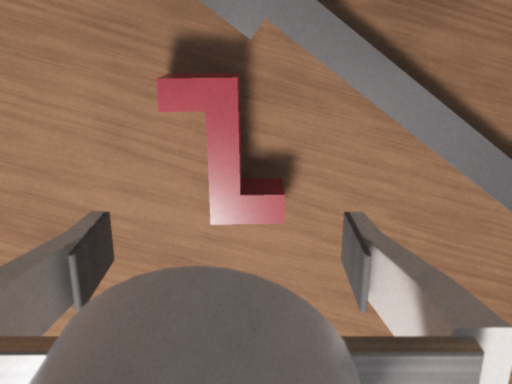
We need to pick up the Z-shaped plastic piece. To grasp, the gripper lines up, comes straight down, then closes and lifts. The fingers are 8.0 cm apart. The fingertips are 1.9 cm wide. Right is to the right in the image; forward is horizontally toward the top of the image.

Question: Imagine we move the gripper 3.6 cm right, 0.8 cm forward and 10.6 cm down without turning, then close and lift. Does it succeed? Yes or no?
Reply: No

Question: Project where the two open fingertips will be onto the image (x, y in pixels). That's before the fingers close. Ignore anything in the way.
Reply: (231, 147) and (374, 147)
